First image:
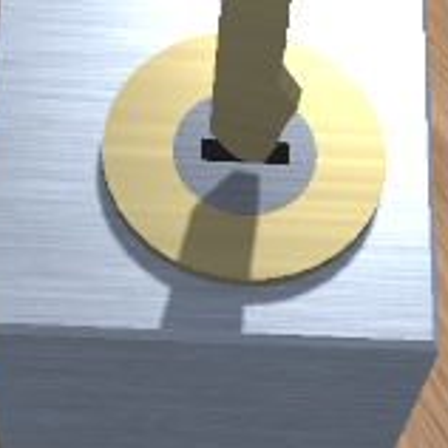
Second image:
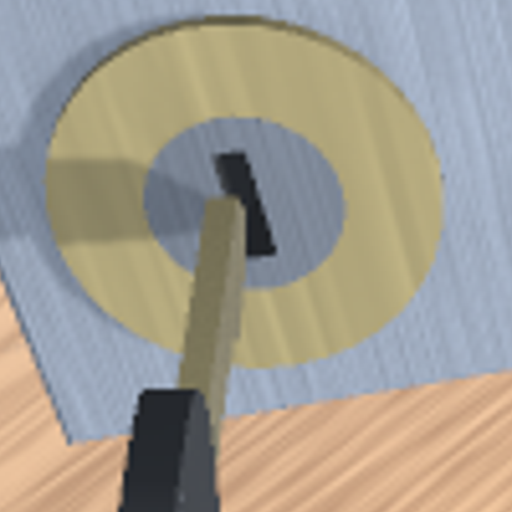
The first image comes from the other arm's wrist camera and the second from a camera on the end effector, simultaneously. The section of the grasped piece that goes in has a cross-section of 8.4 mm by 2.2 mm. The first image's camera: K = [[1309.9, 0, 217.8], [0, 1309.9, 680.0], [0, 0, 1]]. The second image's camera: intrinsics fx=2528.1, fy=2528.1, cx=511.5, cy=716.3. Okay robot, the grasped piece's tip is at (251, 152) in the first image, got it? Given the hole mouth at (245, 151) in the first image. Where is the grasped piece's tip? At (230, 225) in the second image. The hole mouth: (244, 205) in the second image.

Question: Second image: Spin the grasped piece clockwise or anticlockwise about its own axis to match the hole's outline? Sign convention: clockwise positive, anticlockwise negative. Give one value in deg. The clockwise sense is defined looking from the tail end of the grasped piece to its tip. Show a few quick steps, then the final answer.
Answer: Across its tip, its midline runs from (215, 225) to (245, 225)
Matched to the hole, that would run from (216, 227) to (245, 222)
So it's rolled about 12° clockwise
Answer: -12
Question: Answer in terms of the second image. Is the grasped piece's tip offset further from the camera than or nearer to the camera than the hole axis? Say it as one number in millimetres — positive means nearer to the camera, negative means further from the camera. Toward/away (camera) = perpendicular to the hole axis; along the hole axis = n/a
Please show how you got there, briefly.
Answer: The second image: tip at (230, 225), hole at (244, 205)
The first image: tip at (251, 152), hole at (245, 151)
Let g be the gap along the axis, d the offset away from the second image's camera, and s the offset to the right in the second image
s ≈ -0.8 mm
In the second image it looks 1.5 mm out along the axis: 0.54 g + 0.84 d = 1.5
In the first image it looks 0.1 mm out along the axis: 0.6 g - 0.23 d + 0.77 s = 0.1
Solving: g = 1.5 mm, d = 0.8 mm
Answer: -0.8
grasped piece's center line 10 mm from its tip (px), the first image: (261, 82)
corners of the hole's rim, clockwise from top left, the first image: (201, 138), (289, 142), (289, 165), (200, 160)
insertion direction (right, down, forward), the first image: [-0.06, 0.25, 0.97]
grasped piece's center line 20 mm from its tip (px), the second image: (206, 392)
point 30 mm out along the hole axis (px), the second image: (208, 463)
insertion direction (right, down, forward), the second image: [0.00, -0.69, 0.72]
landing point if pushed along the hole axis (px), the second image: (232, 214)
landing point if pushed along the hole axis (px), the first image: (250, 161)
